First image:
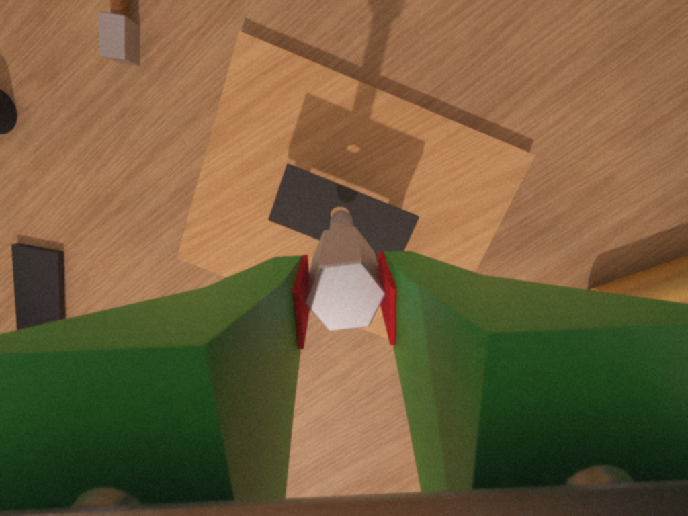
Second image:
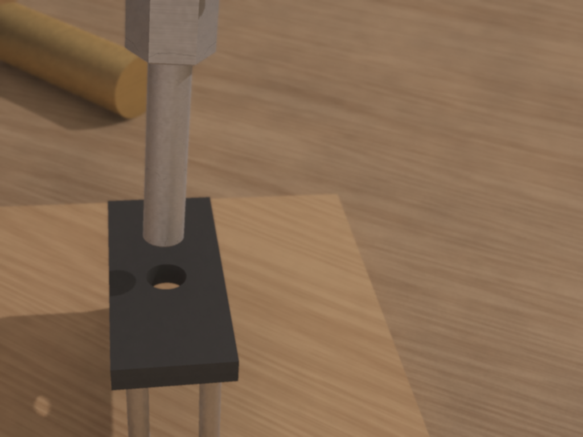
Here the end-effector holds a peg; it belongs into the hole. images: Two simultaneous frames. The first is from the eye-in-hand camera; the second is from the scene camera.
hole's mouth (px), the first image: (340, 217)
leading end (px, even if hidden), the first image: (341, 220)
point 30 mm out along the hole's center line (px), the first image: (335, 228)
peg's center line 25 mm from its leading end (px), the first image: (342, 235)
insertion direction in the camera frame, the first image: [0.04, -0.25, 0.97]
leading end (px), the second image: (163, 238)
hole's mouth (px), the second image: (166, 276)
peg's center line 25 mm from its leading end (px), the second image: (167, 141)
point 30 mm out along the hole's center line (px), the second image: (164, 170)
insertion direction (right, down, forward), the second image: [-0.07, 0.82, 0.57]
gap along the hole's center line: 10.7 mm
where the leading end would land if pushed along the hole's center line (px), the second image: (163, 273)
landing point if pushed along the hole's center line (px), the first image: (342, 217)

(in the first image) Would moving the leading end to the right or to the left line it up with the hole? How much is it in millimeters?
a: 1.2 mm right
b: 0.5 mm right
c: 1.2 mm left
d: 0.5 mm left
c

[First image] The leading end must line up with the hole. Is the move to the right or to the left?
left

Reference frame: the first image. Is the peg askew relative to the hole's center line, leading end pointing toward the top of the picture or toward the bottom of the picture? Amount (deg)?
up, 4.4°

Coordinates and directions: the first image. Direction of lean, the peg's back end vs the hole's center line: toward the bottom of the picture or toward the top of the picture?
down

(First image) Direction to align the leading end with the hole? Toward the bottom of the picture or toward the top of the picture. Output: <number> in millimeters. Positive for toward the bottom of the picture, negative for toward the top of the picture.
0.1

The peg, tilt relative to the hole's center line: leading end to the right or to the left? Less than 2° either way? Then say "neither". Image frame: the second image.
left

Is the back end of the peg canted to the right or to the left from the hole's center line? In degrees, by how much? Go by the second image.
right, 2.7°

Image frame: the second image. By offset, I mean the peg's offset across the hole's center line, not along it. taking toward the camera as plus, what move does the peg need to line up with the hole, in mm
+1.0 mm

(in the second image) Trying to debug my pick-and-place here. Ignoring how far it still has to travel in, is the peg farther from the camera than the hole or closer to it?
Farther
